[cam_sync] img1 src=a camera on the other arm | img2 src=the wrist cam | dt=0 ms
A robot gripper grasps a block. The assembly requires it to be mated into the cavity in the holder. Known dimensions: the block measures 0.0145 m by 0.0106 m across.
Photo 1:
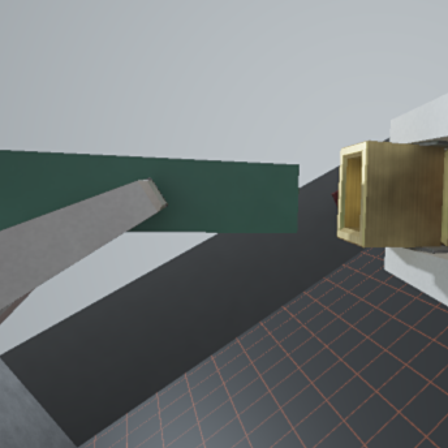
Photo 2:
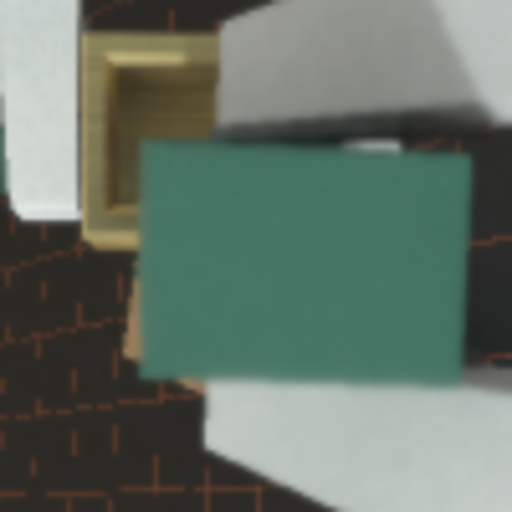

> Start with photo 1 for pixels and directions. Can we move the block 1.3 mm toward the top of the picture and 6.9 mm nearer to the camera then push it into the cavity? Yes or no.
No. Tilt the block's back end 5.9° nearer to the camera, pivoting on its tip. Twist it 2.4° anticlockwise, as seen from its back end. Then make that move, and push it straight in.

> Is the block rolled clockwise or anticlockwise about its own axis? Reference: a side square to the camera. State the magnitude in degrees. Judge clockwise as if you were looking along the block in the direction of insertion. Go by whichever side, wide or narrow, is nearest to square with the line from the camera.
3.3° clockwise
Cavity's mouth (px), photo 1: (350, 193)
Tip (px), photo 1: (296, 197)
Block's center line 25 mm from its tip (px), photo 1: (172, 193)
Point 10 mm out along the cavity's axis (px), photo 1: (304, 191)
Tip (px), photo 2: (231, 208)
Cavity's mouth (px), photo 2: (208, 133)
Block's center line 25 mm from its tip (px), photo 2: (256, 227)
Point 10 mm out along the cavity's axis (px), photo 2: (213, 121)
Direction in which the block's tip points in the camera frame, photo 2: [-0.05, -0.06, 1.00]
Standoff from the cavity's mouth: 10.4 mm
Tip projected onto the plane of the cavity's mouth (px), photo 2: (225, 214)
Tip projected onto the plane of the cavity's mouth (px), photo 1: (340, 198)
